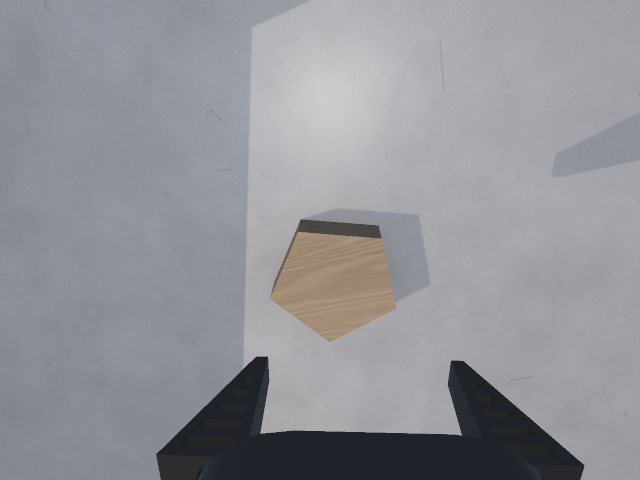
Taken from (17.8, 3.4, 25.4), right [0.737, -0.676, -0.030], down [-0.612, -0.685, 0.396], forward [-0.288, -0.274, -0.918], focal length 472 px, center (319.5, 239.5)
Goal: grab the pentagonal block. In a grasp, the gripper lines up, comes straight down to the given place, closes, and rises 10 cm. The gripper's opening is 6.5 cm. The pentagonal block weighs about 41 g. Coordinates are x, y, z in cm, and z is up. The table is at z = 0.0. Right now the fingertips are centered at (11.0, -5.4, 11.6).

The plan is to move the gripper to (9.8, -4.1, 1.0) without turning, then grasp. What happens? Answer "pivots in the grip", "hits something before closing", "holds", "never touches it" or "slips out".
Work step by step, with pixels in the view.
Open fingertips: (261, 244) and (376, 245)
Their height above the table: 1.0 cm
Way in: a finger hits the pentagonal block at (383, 261).
Answer: hits something before closing
